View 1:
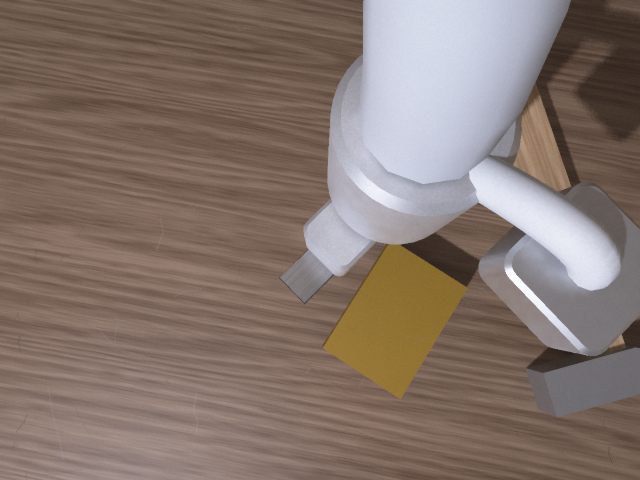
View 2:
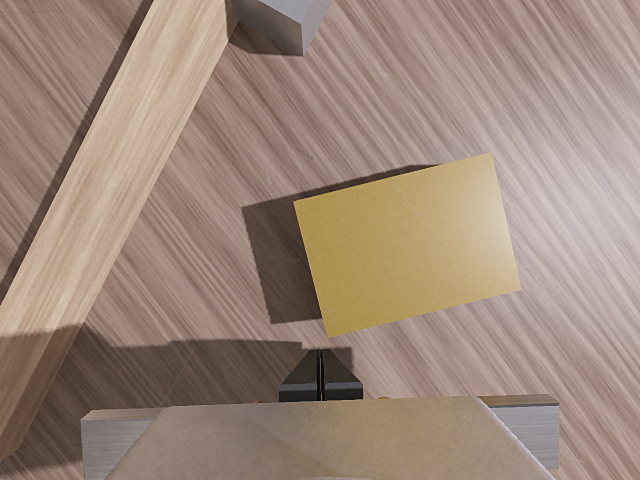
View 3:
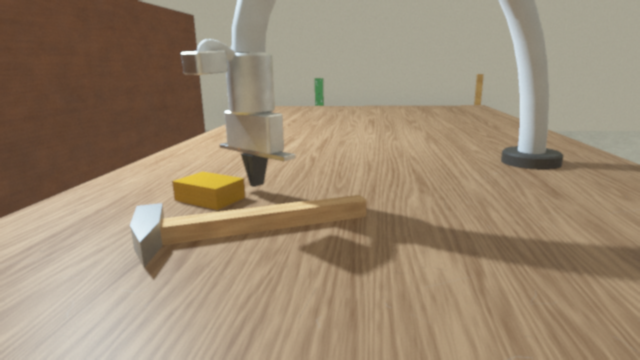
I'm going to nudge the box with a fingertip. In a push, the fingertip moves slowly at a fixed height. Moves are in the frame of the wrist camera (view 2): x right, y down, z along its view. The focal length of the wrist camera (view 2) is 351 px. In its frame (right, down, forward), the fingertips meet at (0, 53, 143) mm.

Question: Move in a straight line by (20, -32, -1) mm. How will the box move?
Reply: It slides, and turns clockwise by about 15° (seen from above).

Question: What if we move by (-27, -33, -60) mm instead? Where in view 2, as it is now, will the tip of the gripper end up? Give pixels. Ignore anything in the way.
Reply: (207, 325)

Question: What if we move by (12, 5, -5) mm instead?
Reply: (350, 385)
